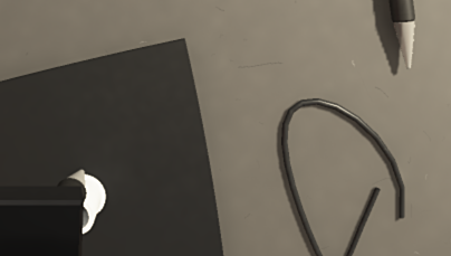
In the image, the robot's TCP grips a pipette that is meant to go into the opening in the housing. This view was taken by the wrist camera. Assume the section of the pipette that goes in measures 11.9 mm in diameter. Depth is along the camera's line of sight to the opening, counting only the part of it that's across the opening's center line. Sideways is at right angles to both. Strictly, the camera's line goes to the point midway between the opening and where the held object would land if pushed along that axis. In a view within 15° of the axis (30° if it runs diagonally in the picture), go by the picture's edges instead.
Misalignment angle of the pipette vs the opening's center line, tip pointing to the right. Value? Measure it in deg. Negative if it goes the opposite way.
0.0

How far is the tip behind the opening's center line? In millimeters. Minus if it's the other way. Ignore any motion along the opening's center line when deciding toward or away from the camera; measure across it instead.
-24.6

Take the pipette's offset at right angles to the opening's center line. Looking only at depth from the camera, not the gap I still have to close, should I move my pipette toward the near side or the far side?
Toward the far side.
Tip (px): (81, 172)
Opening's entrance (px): (73, 216)
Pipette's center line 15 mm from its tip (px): (75, 184)
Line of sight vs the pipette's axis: 22.6°
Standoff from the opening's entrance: 4.8 mm
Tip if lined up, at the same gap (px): (71, 220)
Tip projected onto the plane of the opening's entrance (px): (83, 168)
